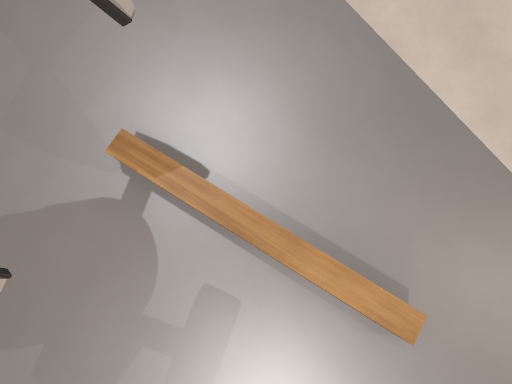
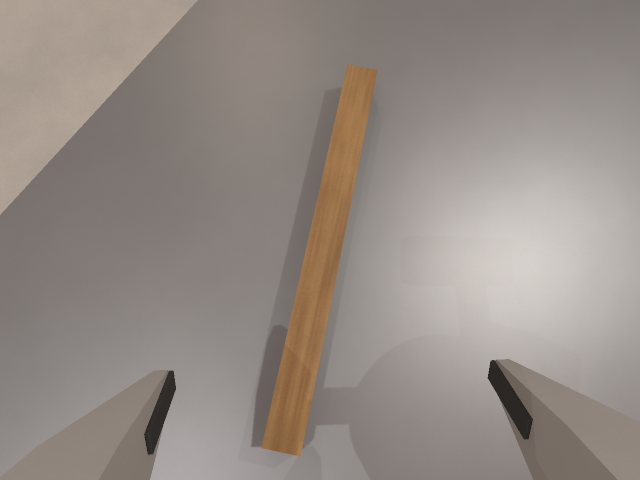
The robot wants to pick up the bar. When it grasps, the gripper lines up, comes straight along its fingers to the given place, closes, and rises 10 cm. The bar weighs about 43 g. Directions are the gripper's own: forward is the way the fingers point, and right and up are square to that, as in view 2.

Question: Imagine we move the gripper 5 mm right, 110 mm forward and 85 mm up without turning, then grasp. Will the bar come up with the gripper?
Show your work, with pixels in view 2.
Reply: Open fingertips: (223, 63) and (431, 63)
Their height above the table: 64 mm
Way in: clear.
Between the pads: nothing. They close 54 mm short of it.
Answer: No.

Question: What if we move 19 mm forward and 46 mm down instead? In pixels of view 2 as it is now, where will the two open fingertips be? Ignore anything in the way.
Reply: (202, 446) and (452, 437)

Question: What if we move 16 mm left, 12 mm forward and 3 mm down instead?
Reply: (134, 364) and (424, 355)
